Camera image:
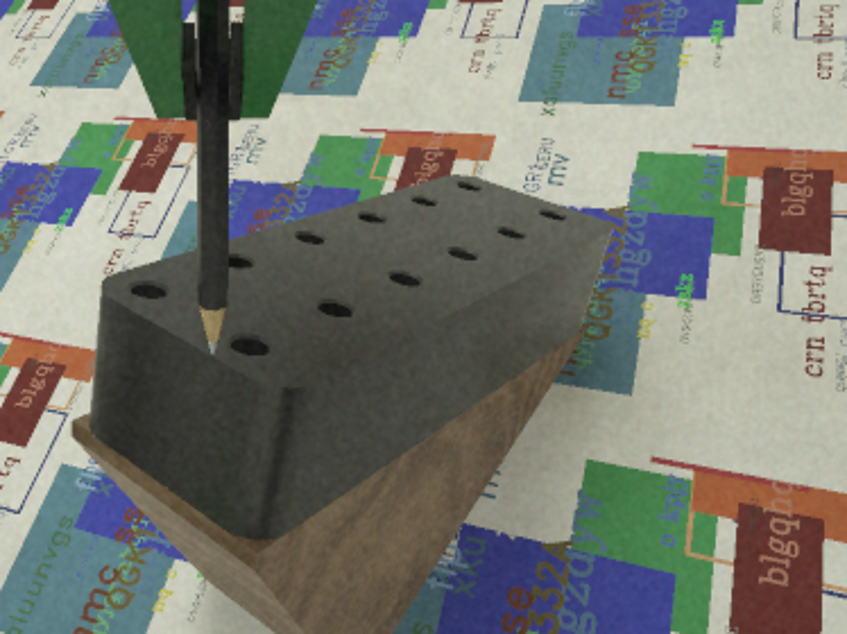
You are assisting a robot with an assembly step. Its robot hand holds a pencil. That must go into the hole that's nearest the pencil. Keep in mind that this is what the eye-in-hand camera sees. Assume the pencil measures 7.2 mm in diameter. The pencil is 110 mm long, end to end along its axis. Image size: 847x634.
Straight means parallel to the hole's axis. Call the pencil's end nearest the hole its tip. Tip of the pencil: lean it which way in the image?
Left

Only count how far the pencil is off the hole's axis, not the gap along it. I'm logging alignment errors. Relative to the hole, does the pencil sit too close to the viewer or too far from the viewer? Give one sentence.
It sits too close to the viewer.

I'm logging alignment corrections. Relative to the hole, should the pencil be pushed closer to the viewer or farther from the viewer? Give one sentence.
It should be pushed farther from the viewer.

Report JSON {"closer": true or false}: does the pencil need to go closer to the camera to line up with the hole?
{"closer": false}

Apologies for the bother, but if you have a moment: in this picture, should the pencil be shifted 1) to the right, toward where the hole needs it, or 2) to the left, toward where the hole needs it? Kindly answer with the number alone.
1

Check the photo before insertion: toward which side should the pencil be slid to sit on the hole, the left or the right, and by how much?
The right, 8 mm

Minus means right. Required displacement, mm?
-8 mm
